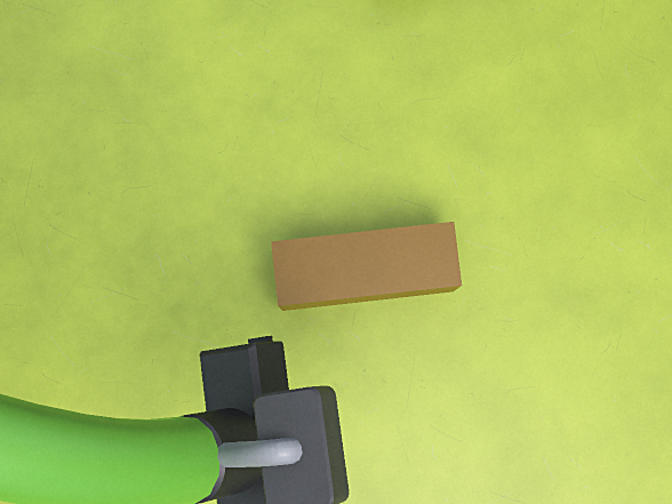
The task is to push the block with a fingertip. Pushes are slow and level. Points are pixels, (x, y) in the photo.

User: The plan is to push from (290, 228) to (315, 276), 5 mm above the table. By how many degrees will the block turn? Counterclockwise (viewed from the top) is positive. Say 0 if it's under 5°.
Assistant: 23
